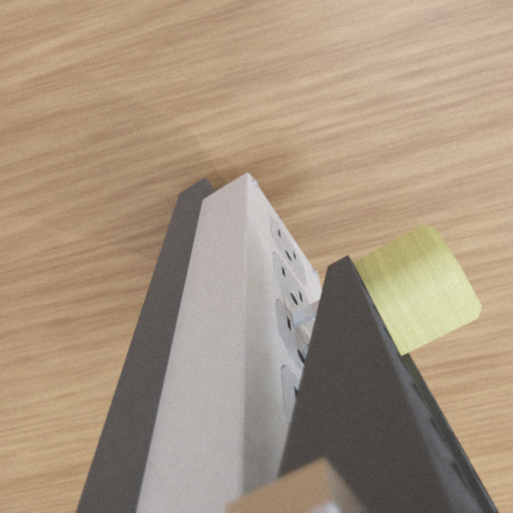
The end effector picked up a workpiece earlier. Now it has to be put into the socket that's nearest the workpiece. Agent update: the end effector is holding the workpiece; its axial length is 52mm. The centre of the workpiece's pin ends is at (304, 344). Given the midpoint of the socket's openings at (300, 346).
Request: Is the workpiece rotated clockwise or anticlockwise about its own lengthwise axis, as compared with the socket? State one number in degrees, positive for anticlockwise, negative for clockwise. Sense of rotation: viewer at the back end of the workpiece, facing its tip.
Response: 0.0
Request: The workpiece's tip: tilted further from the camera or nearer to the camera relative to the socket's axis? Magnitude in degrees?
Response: Further, 0.5 degrees
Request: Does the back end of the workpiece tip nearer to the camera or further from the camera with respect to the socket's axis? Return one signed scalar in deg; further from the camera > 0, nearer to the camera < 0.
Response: -0.5
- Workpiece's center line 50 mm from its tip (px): (451, 268)
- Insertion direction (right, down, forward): [-0.84, 0.49, 0.23]
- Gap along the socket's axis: 1.6 mm
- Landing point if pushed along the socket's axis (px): (300, 346)
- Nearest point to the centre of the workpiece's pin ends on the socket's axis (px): (304, 344)
